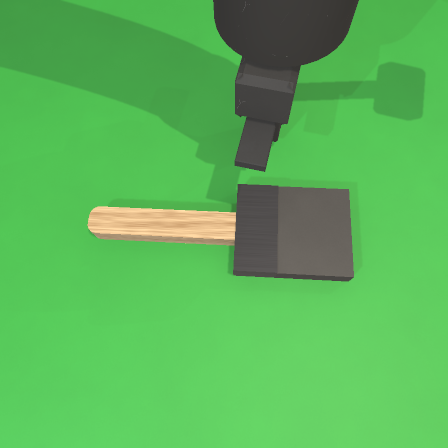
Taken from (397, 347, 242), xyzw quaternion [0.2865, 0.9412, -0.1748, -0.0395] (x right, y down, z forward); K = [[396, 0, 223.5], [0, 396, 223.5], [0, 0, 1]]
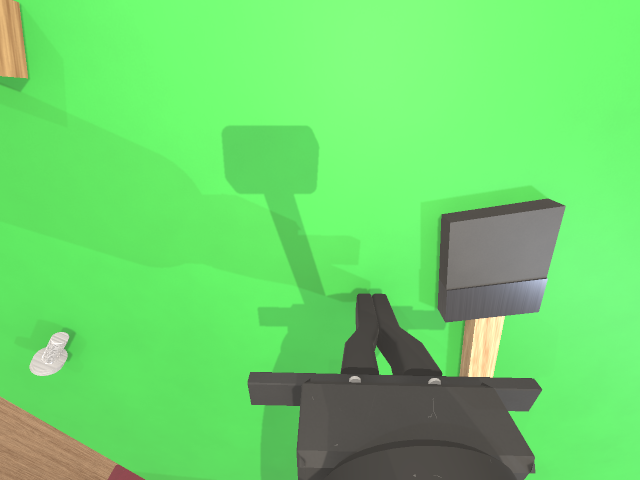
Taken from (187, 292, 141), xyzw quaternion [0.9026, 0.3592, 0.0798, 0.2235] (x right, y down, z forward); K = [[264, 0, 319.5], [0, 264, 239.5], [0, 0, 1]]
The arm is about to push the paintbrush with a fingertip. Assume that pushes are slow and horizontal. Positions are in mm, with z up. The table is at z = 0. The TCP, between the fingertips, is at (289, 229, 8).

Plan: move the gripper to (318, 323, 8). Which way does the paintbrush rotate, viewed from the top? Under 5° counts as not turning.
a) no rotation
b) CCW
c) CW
c
